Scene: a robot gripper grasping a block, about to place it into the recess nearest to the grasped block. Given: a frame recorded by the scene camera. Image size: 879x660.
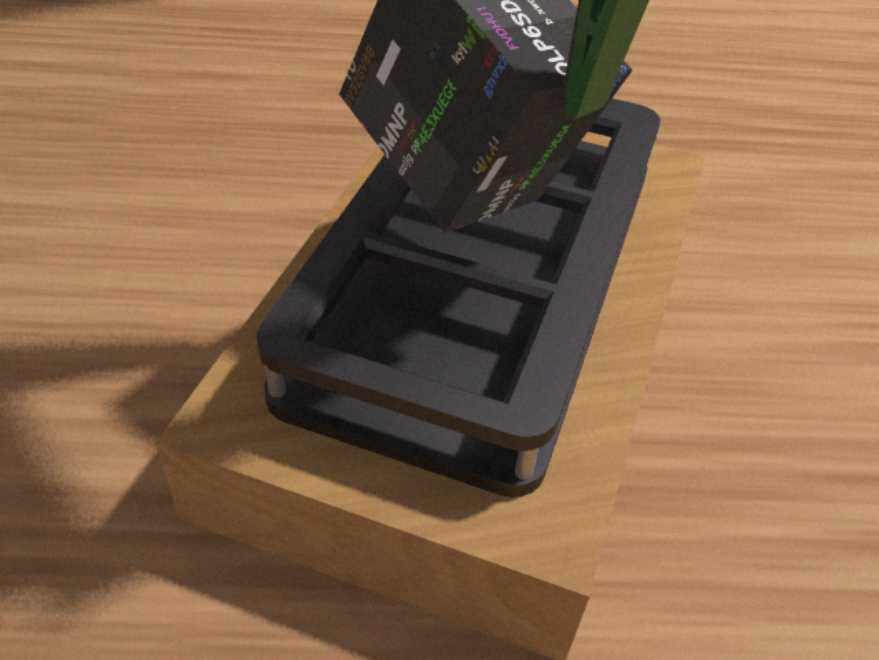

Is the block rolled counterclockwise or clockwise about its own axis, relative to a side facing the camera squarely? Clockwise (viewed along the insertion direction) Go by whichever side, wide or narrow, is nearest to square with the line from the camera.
clockwise
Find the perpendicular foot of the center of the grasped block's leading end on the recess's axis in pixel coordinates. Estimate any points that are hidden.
x=488, y=163
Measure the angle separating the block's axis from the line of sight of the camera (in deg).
52
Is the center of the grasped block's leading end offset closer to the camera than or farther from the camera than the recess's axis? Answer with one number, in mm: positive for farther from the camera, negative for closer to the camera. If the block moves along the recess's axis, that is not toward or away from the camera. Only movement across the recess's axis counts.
5.5
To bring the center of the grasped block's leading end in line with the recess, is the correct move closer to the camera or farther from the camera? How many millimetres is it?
5.5 mm closer
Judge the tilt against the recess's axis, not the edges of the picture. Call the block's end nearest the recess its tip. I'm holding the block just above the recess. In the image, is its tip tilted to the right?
No
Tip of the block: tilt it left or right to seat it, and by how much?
Right by 21°
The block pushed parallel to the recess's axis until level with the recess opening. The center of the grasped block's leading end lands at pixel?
x=436, y=199
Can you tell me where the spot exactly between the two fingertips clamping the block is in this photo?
x=492, y=55
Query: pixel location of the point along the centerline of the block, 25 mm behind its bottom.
x=473, y=89
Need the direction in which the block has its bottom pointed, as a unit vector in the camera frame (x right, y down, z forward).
[-0.39, 0.54, 0.74]
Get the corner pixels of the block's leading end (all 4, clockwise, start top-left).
x=338, y=95, x=435, y=76, x=537, y=200, x=444, y=233
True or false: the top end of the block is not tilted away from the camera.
True
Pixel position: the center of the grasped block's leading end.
x=439, y=148
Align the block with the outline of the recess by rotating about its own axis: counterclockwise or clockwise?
counterclockwise
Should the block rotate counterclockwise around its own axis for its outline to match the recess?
yes
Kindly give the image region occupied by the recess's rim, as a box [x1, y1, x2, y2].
[375, 157, 585, 278]
